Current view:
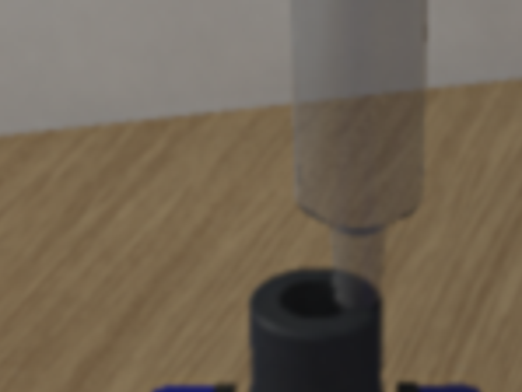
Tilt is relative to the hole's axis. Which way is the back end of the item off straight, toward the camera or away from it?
Toward the camera, by 2°.
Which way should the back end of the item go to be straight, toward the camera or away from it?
Away from the camera, by 2°.
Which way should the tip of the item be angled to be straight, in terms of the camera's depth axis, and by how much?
Toward the camera, 2°
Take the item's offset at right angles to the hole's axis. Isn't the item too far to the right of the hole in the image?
Yes
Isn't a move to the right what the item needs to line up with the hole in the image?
No
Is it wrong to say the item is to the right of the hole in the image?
No
